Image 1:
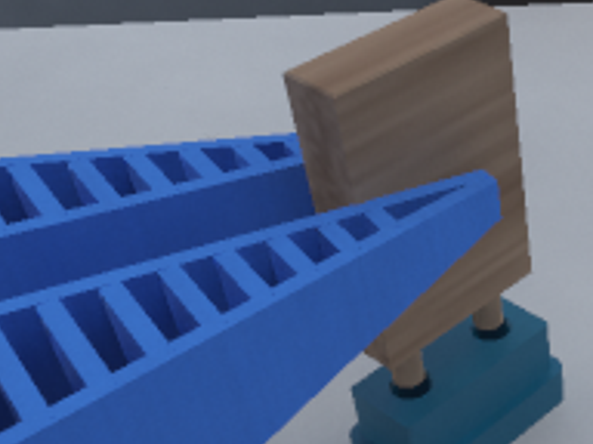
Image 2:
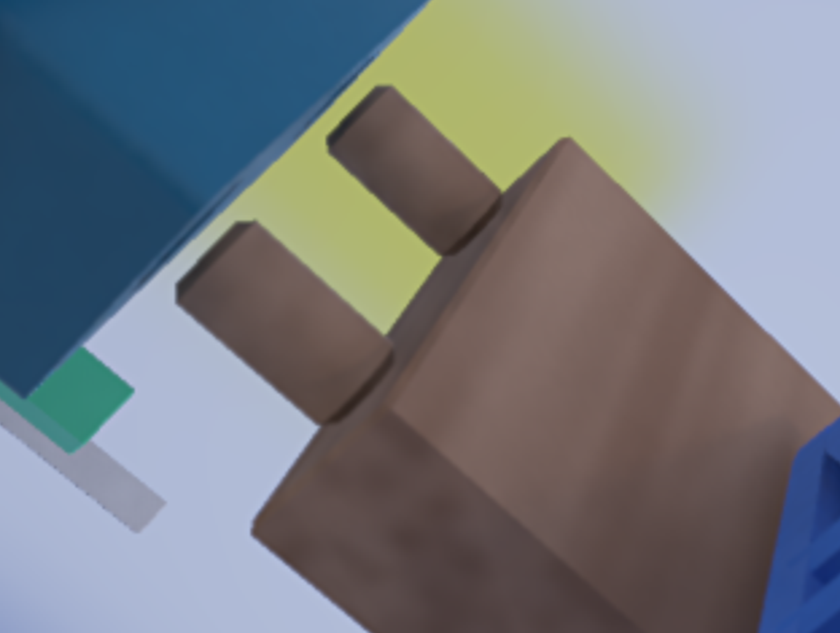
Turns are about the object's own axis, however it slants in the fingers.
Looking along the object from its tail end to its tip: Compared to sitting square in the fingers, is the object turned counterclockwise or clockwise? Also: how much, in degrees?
counterclockwise, 11°

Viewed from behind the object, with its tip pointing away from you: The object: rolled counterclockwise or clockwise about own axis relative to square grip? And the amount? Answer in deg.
counterclockwise, 11°

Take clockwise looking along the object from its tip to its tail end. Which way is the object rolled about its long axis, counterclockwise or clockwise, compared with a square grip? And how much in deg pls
clockwise, 11°

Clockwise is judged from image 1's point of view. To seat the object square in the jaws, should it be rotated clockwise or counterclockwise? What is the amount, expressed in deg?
clockwise, 11°
